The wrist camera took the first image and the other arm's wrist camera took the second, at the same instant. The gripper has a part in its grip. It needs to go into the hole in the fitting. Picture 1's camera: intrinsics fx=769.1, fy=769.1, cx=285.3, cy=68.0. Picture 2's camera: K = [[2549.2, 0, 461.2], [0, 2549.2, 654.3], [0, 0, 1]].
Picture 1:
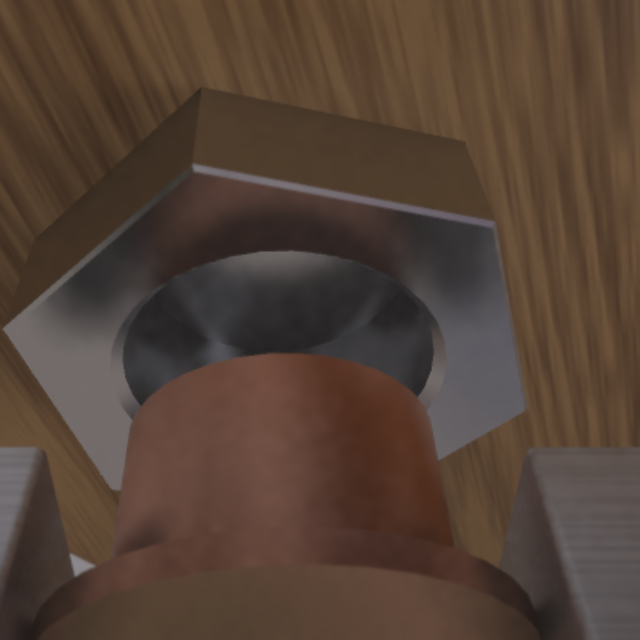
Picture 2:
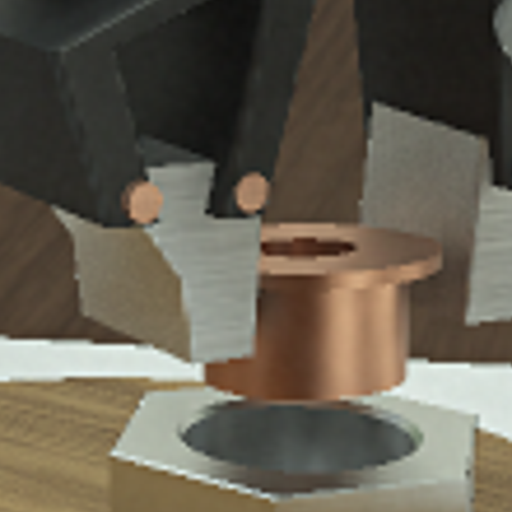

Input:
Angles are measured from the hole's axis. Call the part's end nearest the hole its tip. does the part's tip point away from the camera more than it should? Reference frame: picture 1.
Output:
no

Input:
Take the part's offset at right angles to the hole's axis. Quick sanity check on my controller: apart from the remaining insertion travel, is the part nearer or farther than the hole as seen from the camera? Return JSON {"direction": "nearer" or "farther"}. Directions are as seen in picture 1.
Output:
{"direction": "nearer"}
